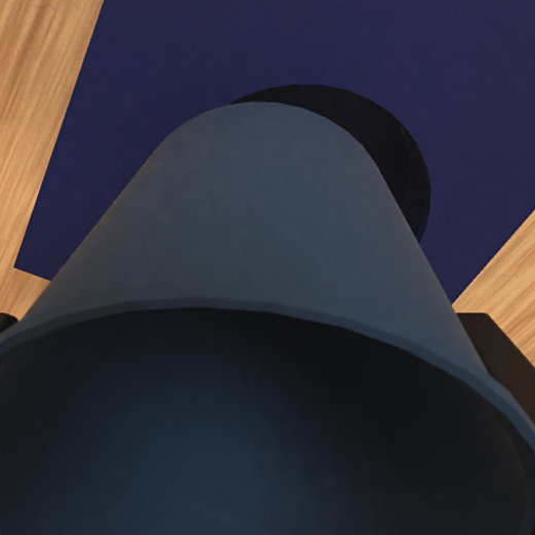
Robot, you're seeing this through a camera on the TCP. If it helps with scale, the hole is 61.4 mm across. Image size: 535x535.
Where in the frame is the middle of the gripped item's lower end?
[259, 223]
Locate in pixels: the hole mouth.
[295, 217]
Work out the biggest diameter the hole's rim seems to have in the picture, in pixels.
270
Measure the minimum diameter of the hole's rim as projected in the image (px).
234
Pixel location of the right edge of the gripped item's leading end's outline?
[389, 210]
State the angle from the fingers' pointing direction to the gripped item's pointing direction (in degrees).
6.1
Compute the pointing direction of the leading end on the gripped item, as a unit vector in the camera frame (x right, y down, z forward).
[0.10, -0.54, 0.84]
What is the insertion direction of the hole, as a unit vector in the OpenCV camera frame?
[0.00, -0.50, 0.87]
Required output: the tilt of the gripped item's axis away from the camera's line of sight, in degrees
32.2
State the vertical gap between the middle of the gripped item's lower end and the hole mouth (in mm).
9.3
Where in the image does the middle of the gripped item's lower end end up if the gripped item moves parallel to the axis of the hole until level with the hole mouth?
[257, 203]
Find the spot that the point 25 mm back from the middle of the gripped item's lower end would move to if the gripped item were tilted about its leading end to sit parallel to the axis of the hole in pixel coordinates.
[266, 295]
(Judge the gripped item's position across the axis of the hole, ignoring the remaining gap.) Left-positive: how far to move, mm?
-8.0 mm
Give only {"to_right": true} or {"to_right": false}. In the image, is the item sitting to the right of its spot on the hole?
{"to_right": false}
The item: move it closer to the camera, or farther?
Farther
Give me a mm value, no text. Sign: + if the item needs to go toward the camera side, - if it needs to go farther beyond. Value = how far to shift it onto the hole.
-5.1
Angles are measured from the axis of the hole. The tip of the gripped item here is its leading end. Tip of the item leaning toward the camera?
Yes
